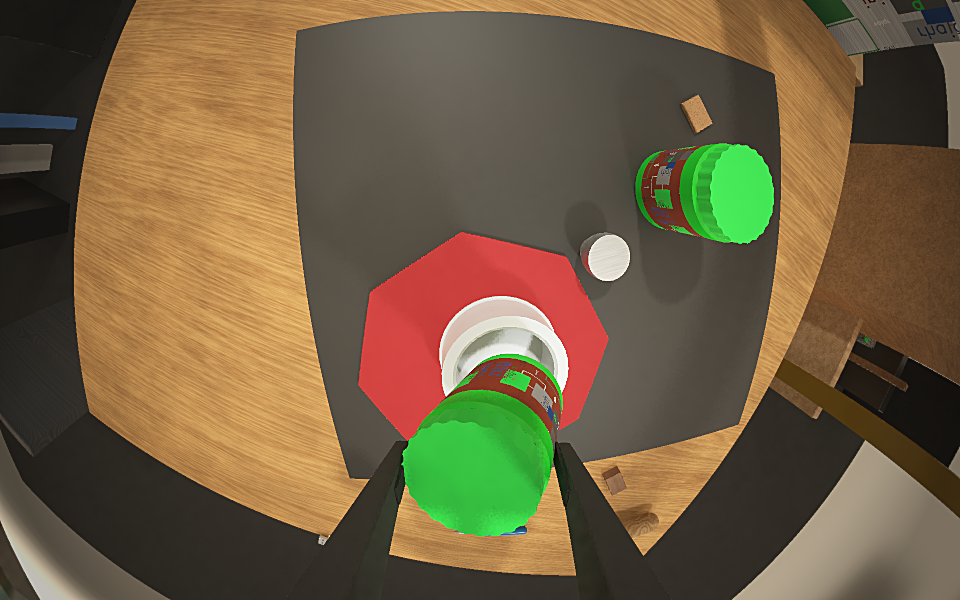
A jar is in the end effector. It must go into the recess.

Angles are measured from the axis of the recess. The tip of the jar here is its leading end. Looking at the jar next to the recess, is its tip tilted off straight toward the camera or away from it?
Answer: Its tip is tilted off away from the camera.

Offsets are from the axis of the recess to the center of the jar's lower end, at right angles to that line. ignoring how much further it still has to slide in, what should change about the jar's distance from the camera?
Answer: make it closer

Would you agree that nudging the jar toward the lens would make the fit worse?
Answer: No

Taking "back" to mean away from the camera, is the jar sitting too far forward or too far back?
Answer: too far back

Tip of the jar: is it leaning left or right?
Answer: Right.

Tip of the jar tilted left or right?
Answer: Right
